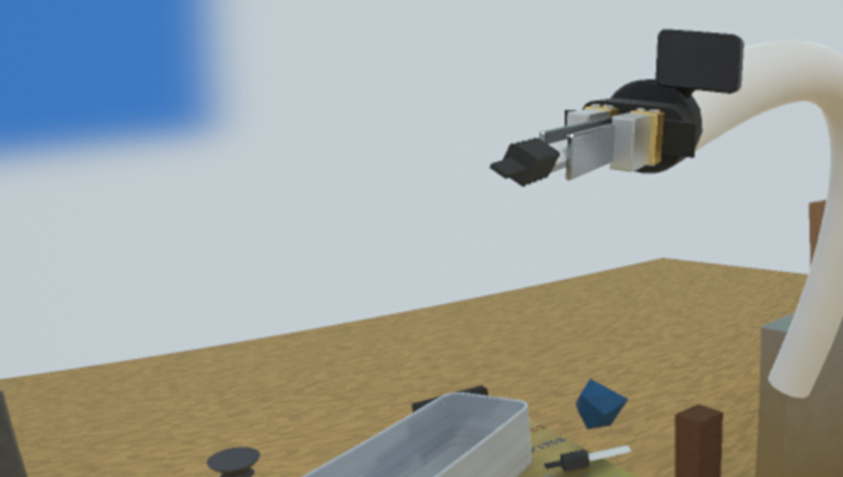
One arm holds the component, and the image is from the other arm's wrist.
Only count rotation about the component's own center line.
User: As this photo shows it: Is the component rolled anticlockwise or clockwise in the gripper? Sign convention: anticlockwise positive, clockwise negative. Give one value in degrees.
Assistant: -26
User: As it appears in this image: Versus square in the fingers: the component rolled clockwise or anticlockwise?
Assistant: clockwise
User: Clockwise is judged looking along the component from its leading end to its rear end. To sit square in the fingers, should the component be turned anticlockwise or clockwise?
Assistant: anticlockwise
